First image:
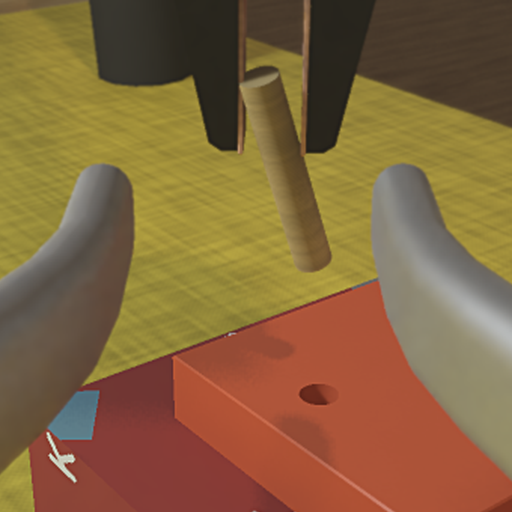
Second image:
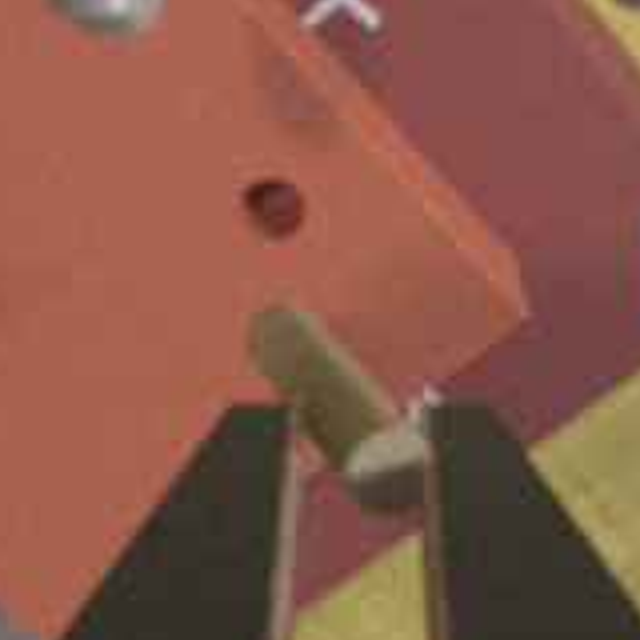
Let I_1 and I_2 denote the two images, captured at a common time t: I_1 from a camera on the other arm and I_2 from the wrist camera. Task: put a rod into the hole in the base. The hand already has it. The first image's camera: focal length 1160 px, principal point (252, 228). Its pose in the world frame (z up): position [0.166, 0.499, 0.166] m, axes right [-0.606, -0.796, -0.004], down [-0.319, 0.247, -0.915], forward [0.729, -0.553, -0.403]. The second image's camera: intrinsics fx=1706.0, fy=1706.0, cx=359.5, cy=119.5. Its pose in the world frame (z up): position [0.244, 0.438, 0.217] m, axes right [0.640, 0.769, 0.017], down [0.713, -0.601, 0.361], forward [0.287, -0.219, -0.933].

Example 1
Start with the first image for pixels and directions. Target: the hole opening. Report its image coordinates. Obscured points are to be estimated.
(319, 394)
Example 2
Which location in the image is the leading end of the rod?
(313, 260)
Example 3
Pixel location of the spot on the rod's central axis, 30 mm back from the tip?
(266, 102)
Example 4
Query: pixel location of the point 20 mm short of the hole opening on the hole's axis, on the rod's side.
(321, 288)
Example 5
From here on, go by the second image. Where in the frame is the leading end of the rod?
(279, 335)
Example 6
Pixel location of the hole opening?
(272, 210)
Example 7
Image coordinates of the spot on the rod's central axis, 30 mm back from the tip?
(373, 451)
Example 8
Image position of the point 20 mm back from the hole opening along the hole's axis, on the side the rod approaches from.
(265, 302)
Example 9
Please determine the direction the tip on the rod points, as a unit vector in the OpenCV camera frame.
[-0.26, -0.15, 0.95]
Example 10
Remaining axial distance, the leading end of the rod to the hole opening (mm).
24.6 mm
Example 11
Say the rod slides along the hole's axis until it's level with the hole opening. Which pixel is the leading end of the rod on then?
(286, 217)
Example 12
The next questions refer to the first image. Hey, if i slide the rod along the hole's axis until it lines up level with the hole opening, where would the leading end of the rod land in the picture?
(310, 391)
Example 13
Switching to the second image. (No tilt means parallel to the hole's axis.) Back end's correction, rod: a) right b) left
b
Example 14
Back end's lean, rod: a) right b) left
a
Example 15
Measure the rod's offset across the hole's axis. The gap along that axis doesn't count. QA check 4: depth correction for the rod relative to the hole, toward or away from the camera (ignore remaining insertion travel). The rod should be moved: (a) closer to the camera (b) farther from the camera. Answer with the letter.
a
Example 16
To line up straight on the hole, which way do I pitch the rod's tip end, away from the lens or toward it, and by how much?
Toward the lens, 13°
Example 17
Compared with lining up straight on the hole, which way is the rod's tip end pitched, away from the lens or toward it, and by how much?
Away from the lens, 13°
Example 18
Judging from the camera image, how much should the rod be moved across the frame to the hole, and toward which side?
1.4 mm toward the left
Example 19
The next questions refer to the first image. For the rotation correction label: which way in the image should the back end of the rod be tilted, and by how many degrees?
Right, 14°
